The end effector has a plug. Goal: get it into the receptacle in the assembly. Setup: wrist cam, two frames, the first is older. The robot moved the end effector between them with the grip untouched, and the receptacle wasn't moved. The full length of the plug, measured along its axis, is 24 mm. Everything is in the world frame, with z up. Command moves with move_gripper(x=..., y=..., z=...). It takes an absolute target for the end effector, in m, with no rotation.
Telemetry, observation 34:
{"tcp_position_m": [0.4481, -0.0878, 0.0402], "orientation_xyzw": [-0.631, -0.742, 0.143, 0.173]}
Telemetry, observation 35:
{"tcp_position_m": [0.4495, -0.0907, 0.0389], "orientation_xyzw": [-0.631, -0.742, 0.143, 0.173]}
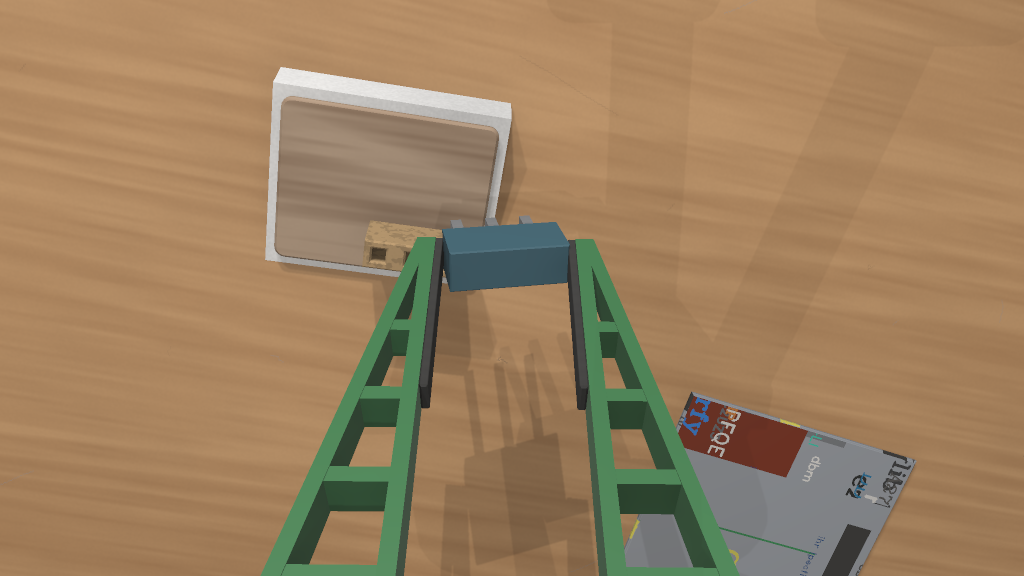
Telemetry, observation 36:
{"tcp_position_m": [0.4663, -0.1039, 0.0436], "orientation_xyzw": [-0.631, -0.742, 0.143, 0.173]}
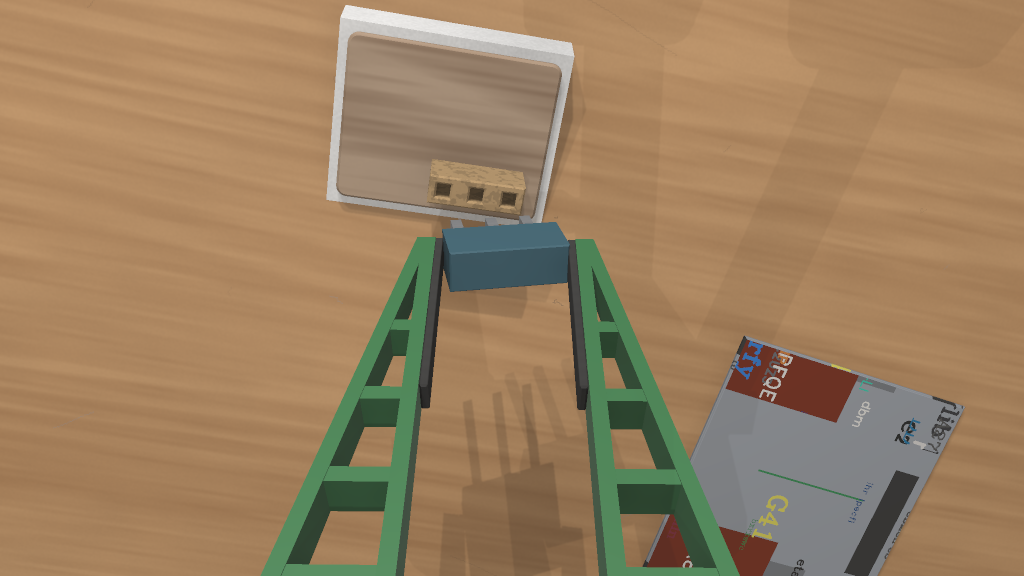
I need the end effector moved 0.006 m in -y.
move_gripper(x=0.4663, y=-0.1099, z=0.0436)
